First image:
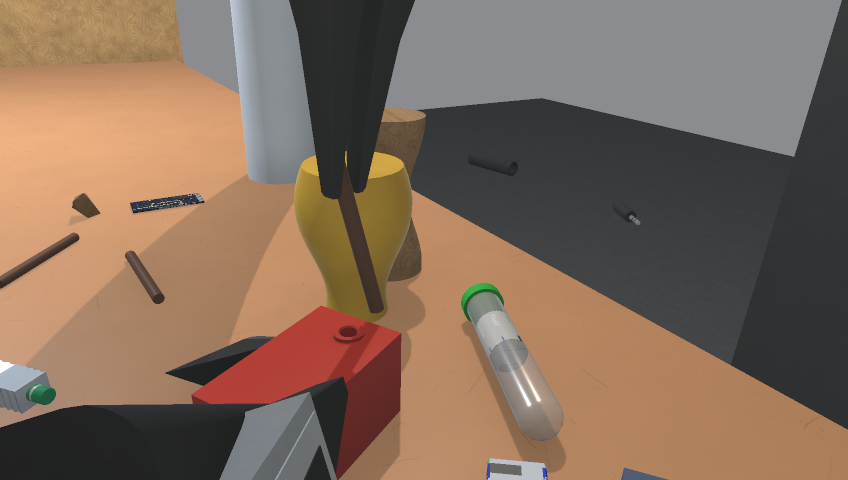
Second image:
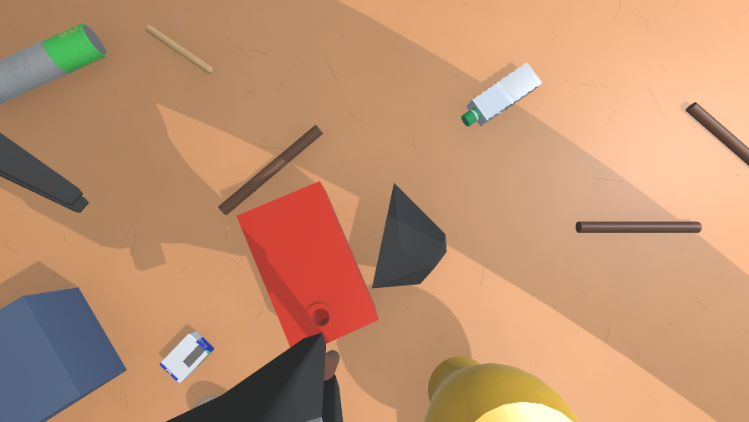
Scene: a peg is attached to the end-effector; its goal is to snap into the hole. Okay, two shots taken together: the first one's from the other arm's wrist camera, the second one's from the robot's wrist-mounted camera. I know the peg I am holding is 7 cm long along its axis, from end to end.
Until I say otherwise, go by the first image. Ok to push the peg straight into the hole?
Not yet. Swing the peg's rear end 12 deg to the right and 6 deg away from the viewer, pivoting on its tip. Move the peg 12 mm to the left and 14 mm toward the viewer. Then push it straight in.
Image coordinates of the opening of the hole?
(348, 331)
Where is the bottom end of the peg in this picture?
(376, 308)
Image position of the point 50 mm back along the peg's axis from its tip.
(348, 207)
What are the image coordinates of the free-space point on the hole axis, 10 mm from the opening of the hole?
(348, 309)
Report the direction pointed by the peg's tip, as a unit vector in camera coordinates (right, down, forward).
[0.17, 0.84, 0.51]
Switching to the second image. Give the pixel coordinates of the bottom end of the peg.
(332, 357)
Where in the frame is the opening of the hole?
(320, 317)
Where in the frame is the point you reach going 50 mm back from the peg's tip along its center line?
(327, 363)
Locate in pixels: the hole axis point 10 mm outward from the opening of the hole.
(317, 321)
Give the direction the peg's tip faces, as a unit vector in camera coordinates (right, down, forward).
[-0.07, 0.31, 0.95]
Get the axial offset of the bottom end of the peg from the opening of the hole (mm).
2 mm
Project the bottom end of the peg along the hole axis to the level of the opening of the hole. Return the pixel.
(332, 356)
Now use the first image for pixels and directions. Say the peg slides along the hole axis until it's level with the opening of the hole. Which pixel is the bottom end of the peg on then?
(376, 312)
